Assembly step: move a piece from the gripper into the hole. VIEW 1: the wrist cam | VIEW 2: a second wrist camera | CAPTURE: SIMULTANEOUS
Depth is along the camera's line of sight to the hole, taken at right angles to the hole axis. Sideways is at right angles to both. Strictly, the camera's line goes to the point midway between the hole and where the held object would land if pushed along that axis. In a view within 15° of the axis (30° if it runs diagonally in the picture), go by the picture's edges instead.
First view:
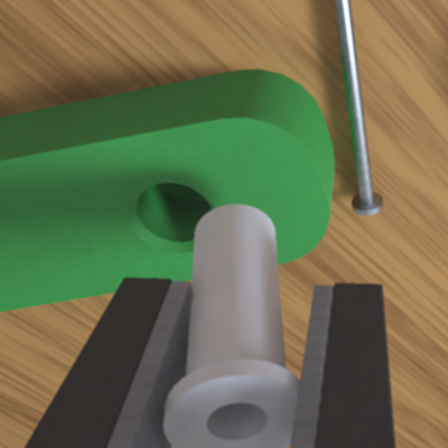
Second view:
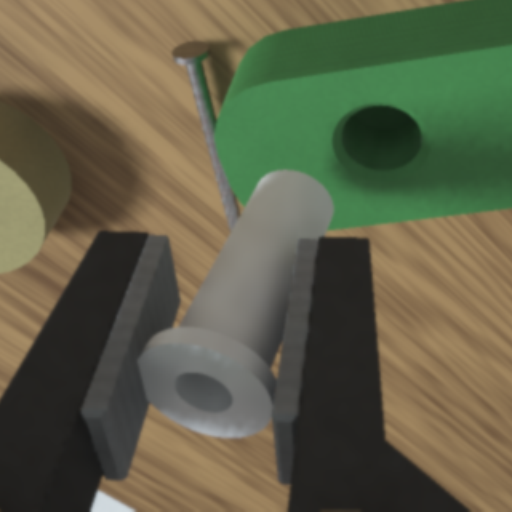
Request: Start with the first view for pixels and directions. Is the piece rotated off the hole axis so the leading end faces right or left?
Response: Left

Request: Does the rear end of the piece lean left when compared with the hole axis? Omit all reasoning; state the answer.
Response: No

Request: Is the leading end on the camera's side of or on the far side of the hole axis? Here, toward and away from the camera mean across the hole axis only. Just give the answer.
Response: Camera's side
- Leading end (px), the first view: (235, 235)
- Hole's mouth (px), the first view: (173, 218)
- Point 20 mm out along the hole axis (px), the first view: (135, 315)
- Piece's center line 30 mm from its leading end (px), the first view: (237, 421)
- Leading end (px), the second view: (294, 202)
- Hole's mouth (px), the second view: (381, 143)
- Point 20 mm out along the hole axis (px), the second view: (373, 245)
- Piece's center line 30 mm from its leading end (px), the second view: (203, 392)
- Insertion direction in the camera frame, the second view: [0.04, -0.57, 0.82]
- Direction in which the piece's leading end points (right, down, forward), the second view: [0.20, -0.55, 0.81]
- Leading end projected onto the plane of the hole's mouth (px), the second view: (302, 162)
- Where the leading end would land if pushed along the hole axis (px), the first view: (245, 197)

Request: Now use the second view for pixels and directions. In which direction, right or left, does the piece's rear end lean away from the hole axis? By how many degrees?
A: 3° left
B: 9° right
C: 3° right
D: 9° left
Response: D
